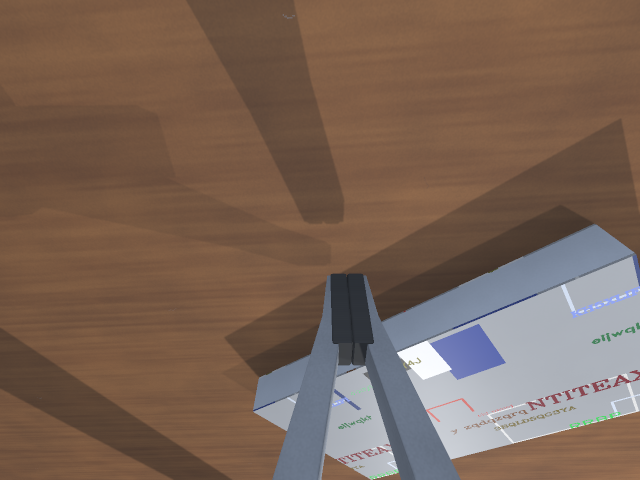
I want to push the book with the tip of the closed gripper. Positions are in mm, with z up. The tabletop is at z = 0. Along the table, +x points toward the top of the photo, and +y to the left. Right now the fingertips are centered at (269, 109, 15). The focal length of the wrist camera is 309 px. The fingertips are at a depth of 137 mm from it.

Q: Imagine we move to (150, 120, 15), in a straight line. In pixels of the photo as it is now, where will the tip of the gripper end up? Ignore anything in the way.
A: (321, 417)

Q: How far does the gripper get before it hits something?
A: About 50 mm
